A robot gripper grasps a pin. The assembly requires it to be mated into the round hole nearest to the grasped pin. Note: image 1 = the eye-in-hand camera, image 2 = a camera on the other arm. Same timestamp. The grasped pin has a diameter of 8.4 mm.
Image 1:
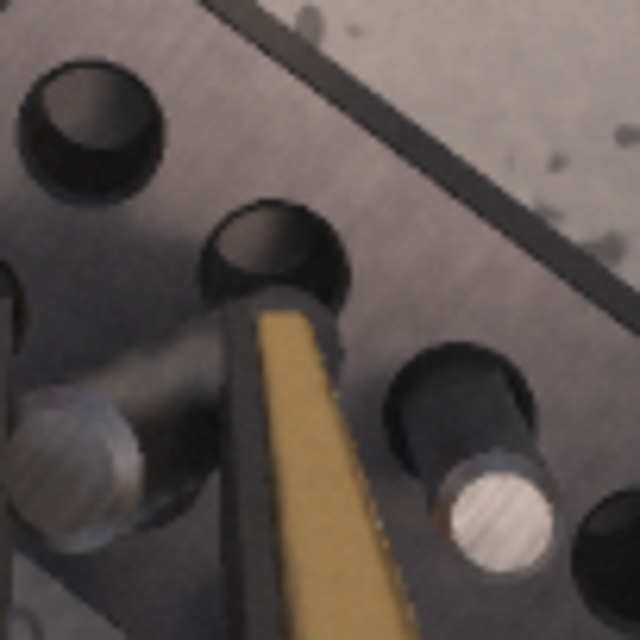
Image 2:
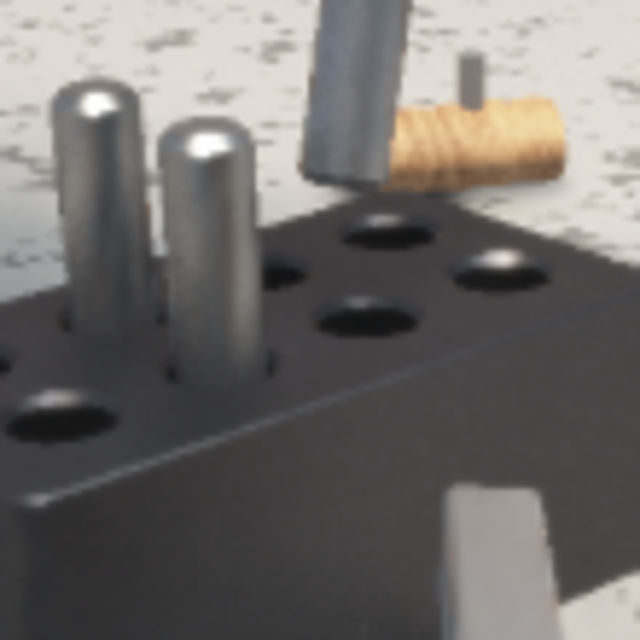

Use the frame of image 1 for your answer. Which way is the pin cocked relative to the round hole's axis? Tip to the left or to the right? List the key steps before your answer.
Tip at (288, 346)
30 mm back along its center line: (139, 428)
If it were straight, that would be at (312, 494)
The difference has a component of 172.8 px to the left
At about 17.91 px/mm, that's 172.8 / 17.91 = 9.6 mm
Its back end leans asin(9.6 / 30) = 19° that way, so its tip points to the right
Answer: Right
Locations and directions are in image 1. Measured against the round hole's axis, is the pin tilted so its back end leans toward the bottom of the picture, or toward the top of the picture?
Up
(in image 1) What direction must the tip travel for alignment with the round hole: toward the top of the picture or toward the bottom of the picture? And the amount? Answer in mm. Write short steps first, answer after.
Tip at (288, 346), round hole at (274, 274)
Gap along the axis ≈ 12.7 mm
Pushed straight in, it lands at (280, 300)
Its miss has a component of 25.5 px toward the bottom of the picture
Scale that way ≈ 13.39 px/mm
Offset = 25.5 / 13.39 = 1.9 mm
Answer: Up, 1.9 mm
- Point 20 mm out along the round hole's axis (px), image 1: (286, 348)
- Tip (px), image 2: (341, 188)
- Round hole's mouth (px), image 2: (367, 316)
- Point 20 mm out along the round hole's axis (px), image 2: (359, 109)
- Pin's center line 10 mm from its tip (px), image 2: (355, 78)
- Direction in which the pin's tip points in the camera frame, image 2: [-0.14, 0.97, 0.18]
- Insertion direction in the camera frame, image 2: [0.03, 0.89, 0.46]
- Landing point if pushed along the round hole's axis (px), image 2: (346, 317)
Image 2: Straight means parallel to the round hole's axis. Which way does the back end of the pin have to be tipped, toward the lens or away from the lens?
Toward the lens
